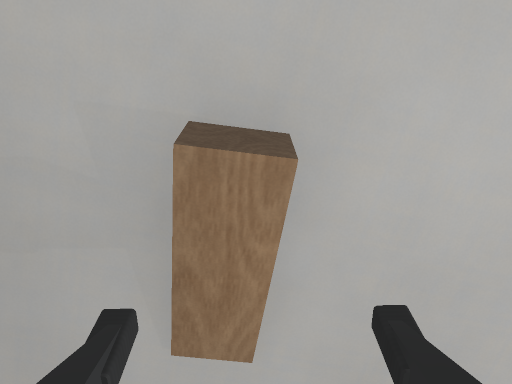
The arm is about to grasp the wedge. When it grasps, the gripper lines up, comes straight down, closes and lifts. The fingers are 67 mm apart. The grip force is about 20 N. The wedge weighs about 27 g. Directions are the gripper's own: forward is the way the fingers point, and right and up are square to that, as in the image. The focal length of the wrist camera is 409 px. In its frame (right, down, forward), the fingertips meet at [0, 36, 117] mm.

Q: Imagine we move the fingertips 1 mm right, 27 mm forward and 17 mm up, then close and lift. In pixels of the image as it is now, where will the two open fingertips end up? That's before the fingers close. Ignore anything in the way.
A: [156, 222] and [358, 220]

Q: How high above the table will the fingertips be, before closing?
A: 6 mm

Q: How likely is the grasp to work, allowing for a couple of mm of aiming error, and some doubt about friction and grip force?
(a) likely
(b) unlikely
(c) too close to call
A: a

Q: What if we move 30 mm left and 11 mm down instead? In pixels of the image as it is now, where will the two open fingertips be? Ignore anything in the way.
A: [40, 349] and [267, 346]

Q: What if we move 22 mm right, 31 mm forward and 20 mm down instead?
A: [222, 306] and [401, 304]
